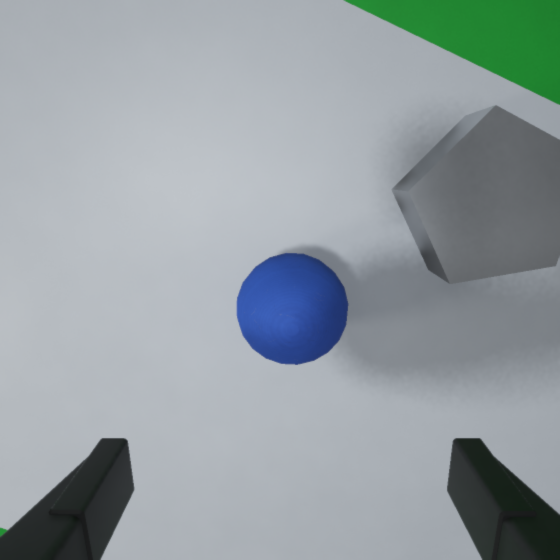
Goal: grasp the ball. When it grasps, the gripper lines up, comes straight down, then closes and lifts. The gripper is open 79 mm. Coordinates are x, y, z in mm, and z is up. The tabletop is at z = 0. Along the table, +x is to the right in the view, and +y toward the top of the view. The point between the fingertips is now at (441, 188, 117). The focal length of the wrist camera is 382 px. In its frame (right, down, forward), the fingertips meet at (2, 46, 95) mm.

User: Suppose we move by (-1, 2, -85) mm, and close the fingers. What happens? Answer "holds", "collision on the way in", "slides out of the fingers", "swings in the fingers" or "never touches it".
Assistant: holds
